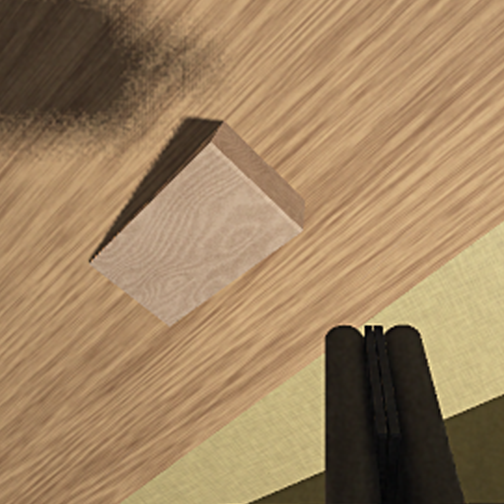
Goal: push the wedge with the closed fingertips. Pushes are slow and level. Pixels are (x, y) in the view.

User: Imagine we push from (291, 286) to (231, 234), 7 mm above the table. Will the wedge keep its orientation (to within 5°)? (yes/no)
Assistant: yes
